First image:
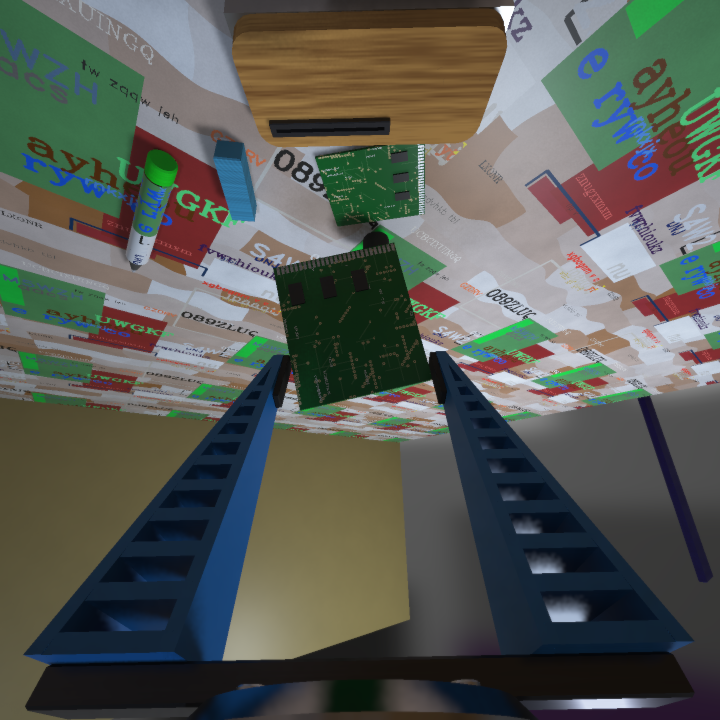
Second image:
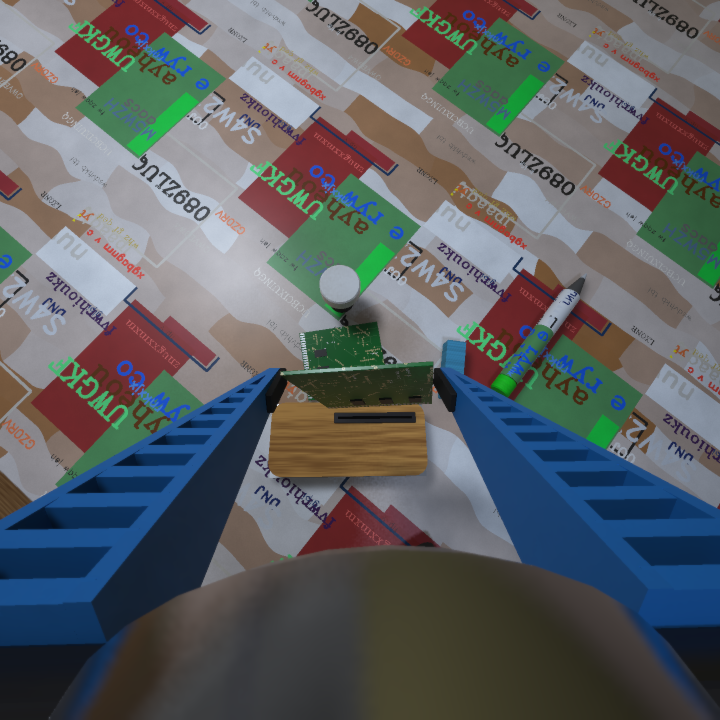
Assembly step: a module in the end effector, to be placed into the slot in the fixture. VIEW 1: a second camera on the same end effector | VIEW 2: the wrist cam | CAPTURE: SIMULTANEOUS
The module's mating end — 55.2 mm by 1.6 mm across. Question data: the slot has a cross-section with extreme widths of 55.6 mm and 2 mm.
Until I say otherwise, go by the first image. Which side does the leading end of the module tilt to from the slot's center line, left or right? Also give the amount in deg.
12 degrees left
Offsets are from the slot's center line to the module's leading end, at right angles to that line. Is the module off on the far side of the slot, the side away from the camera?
No
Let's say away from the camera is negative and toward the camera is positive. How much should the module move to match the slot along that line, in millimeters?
-6.1 mm
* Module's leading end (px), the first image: (334, 255)
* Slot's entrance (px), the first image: (330, 130)
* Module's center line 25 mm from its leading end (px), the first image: (346, 306)
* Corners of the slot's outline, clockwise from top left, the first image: (276, 129), (383, 127), (383, 130), (277, 133)
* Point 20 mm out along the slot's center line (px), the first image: (330, 162)
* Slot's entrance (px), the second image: (375, 417)
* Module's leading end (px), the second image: (379, 404)
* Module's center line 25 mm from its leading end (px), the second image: (371, 394)
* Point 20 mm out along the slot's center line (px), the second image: (376, 412)
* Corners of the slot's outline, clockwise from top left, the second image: (338, 416), (411, 415), (411, 418), (338, 419)
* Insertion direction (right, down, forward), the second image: [-0.03, 0.32, 0.95]
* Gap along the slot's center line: 75.1 mm
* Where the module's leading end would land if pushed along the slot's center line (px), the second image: (372, 425)
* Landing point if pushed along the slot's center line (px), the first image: (334, 119)
